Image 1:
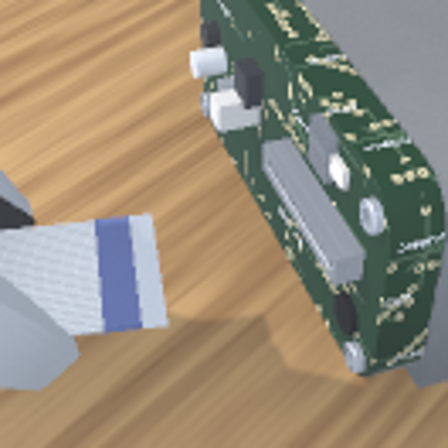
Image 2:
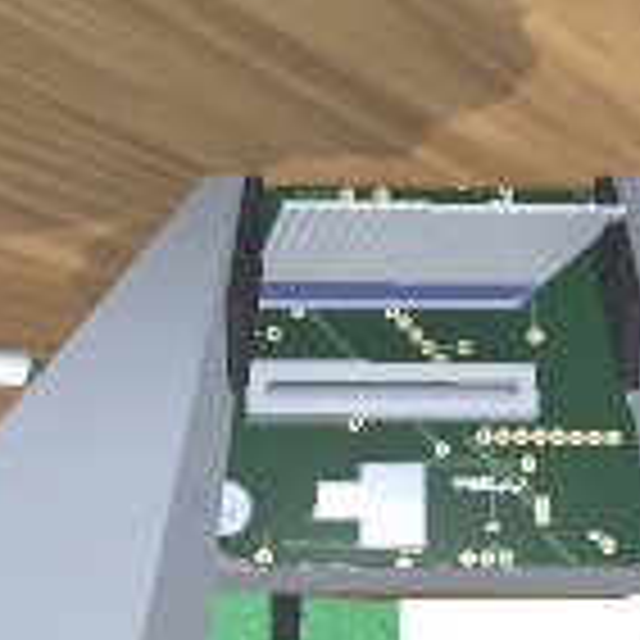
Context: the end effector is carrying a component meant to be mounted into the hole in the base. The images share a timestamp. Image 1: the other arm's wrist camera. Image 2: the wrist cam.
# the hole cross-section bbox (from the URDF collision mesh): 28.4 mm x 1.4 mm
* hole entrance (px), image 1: [296, 211]
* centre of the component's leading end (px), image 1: [159, 266]
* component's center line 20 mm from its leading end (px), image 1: [38, 280]
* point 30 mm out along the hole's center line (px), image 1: [126, 250]
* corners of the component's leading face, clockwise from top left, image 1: [151, 214], [167, 320], [167, 324], [152, 218]
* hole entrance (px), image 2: [392, 388]
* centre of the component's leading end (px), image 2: [380, 304]
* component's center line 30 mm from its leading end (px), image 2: [447, 220]
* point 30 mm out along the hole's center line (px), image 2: [393, 333]
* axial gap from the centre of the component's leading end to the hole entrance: 25 mm
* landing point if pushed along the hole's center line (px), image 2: [380, 352]
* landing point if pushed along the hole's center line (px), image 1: [298, 233]
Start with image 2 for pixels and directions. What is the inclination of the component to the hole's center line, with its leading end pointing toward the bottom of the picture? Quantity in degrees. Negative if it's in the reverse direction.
+1
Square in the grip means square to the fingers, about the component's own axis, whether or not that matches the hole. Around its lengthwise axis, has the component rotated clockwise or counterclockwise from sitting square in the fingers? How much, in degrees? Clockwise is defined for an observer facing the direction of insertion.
counterclockwise, 2 deg
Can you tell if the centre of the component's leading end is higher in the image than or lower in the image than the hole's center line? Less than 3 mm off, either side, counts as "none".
higher
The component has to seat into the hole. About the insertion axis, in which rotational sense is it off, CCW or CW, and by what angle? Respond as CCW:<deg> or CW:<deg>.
CCW:3
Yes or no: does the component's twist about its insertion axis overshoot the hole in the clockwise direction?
No
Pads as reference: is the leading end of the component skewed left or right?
left
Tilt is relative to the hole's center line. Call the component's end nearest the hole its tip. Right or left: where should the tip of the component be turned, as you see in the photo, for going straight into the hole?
right
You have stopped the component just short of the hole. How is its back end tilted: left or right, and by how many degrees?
Right, 11°
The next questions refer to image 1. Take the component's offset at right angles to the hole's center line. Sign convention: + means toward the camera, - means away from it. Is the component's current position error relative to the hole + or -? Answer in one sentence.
The error is -.
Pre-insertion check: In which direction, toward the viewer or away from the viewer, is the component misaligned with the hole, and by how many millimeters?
Away from the viewer, 2 mm
